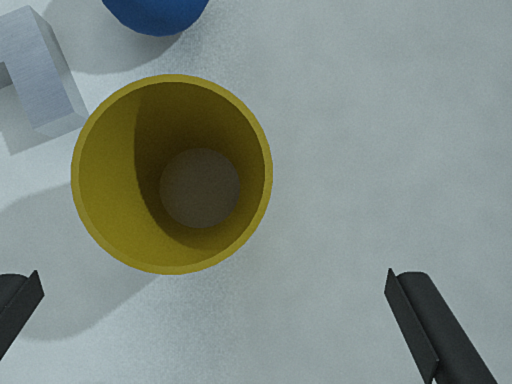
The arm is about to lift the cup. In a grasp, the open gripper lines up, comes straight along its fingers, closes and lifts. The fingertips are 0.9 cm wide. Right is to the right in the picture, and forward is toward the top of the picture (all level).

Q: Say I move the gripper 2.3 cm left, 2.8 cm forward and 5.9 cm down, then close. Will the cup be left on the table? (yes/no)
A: no

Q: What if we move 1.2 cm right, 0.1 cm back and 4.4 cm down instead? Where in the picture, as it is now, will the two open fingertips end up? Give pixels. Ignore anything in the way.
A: [129, 266] and [378, 264]

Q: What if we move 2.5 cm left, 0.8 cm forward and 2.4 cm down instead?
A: [5, 248] and [291, 247]

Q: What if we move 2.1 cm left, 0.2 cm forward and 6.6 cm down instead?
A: [70, 253] and [290, 252]
